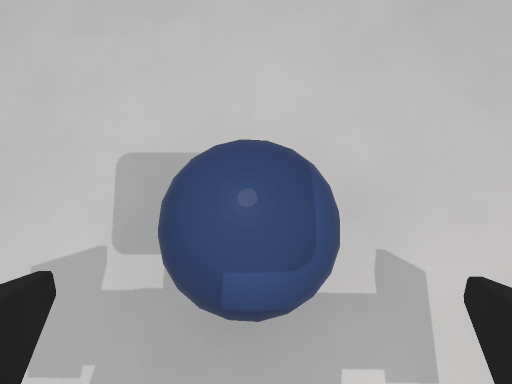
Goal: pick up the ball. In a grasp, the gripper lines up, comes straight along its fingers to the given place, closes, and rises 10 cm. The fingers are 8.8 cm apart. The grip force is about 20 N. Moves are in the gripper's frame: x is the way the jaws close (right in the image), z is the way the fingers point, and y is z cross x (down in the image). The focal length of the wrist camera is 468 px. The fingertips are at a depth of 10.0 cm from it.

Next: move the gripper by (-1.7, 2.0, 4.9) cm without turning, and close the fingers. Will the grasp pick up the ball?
Yes

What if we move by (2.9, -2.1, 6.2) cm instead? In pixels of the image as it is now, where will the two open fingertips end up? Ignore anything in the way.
(213, 113) and (491, 116)
